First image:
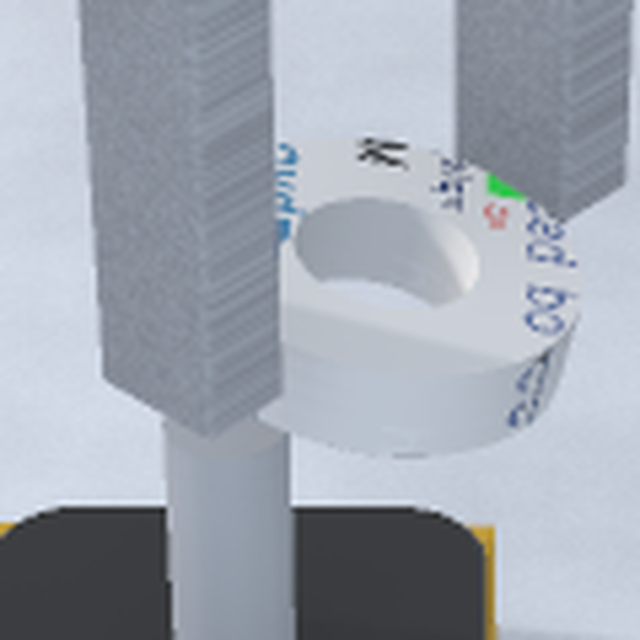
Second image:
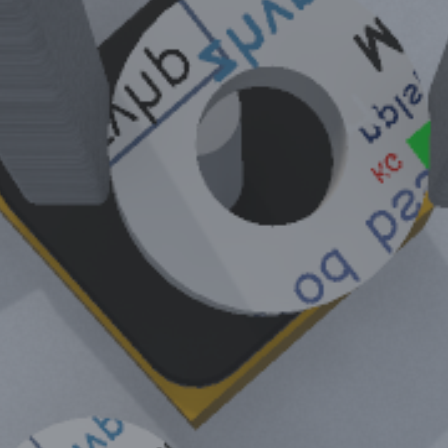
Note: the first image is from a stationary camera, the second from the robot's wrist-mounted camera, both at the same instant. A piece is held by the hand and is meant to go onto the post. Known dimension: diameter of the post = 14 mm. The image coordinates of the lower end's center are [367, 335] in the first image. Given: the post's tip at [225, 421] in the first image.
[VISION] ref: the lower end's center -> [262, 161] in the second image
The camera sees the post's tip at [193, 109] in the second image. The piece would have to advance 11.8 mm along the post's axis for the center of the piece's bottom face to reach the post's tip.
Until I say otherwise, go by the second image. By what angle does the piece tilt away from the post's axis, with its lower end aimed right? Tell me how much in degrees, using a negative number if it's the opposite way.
-5.5
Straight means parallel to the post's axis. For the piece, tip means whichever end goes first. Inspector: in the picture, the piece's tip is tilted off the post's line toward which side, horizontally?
Left
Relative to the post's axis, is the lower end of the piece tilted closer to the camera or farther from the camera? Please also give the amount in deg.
Farther, 9.8°
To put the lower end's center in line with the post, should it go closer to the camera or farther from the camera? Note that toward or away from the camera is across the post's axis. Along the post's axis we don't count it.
Farther
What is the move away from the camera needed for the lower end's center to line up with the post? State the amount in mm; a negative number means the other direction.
12.5
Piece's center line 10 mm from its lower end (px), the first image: [384, 260]
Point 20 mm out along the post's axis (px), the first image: [219, 270]
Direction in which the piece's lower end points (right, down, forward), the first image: [-0.13, 0.73, 0.67]
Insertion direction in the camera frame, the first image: [0.06, 0.76, 0.64]
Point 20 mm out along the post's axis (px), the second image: [185, 50]
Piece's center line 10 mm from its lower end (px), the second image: [271, 148]
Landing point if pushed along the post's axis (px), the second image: [262, 188]
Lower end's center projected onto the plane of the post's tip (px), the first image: [368, 423]
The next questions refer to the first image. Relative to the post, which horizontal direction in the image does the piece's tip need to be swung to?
Right
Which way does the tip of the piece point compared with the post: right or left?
Left
